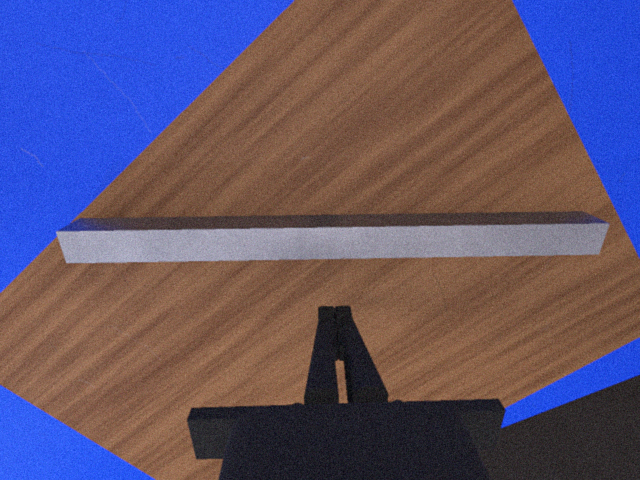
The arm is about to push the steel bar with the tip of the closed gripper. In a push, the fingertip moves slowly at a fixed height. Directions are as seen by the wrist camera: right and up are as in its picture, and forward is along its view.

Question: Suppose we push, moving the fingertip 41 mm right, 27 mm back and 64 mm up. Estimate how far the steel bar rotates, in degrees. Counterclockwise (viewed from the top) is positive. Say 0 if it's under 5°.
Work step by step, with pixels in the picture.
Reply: The push goes from (334, 312) to (423, 187).
In the picture, it goes mostly up.
The center of mass is at (335, 236).
The push's line passes right of the center of mass.
Pushing up, right of the center of mass, turns it counterclockwise.
Answer: 15
